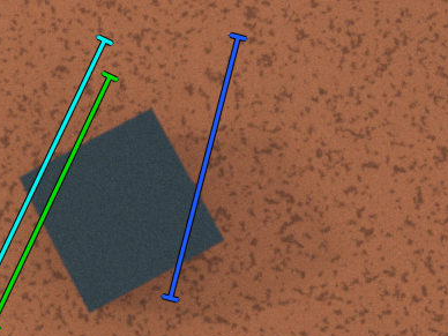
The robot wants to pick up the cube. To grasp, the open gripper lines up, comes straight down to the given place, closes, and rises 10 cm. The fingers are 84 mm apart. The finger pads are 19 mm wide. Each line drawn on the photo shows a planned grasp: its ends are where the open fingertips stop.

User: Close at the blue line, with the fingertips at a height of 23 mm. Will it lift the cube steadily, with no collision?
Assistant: No
